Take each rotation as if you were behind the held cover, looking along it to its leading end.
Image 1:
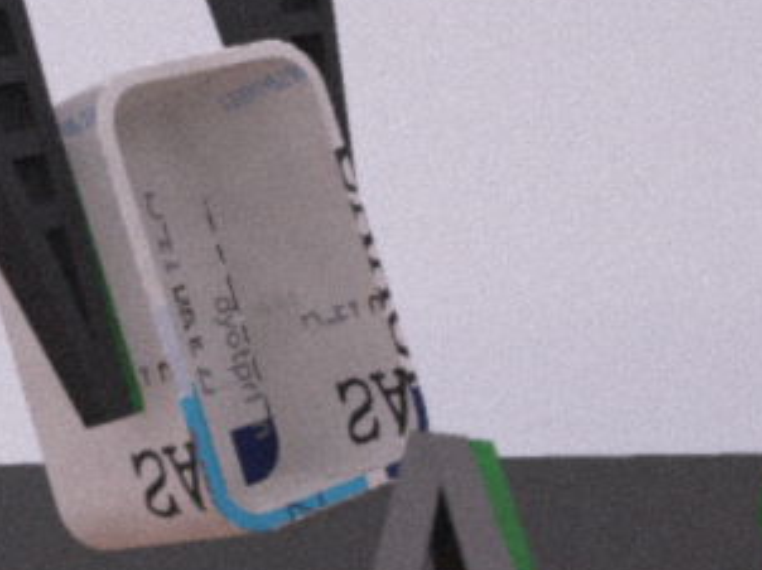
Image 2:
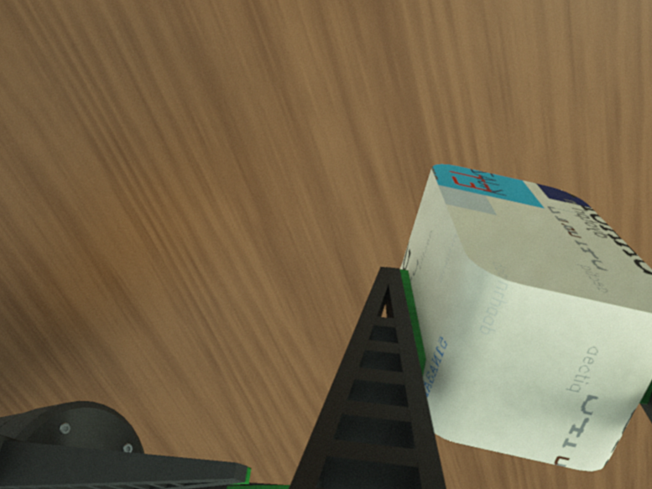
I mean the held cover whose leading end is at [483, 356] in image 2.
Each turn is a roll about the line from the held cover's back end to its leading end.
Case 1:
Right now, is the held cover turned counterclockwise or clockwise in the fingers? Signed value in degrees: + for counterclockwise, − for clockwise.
0
